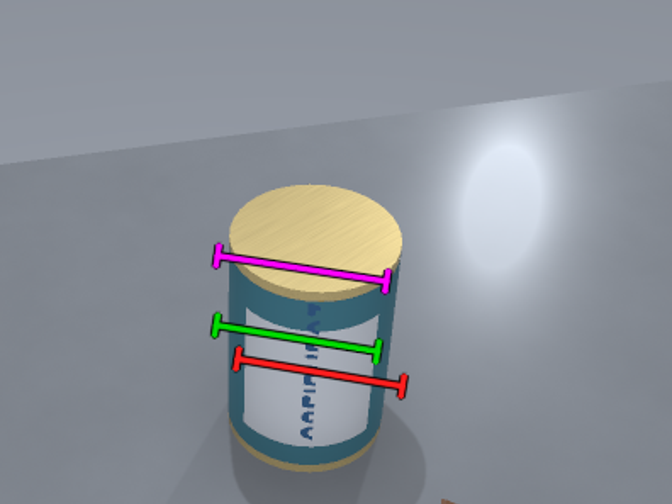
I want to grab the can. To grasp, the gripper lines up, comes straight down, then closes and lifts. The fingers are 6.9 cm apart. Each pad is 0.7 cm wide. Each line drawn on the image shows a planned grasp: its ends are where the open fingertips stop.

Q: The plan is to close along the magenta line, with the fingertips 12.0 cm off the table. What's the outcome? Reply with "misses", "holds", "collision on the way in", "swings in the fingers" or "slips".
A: misses
